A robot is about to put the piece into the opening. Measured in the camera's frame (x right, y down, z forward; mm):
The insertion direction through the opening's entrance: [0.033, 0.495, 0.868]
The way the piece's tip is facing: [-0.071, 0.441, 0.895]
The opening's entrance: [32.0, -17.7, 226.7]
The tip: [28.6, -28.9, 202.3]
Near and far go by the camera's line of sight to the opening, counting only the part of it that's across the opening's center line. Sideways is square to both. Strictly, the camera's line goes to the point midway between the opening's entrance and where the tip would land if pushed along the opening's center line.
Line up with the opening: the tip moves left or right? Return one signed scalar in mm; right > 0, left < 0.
+2.0
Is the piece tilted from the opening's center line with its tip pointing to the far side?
yes
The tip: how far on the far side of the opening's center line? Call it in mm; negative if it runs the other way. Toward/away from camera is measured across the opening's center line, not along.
-2.8
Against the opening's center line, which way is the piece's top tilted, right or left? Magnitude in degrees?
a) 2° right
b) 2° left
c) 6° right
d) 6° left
c
